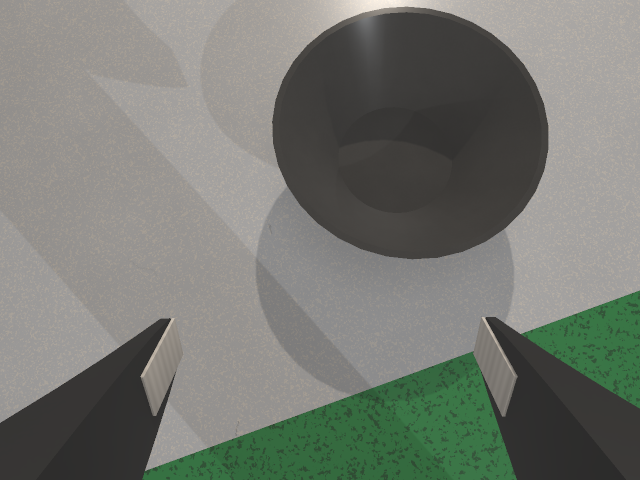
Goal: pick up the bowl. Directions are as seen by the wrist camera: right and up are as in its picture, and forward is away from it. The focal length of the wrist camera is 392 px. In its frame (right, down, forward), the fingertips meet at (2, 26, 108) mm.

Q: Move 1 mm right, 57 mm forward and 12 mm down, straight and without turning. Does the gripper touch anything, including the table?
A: No

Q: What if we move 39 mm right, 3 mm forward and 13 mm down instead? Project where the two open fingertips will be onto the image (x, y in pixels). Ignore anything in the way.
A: (320, 380) and (611, 380)

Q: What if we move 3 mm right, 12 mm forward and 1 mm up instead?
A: (204, 325) and (472, 324)
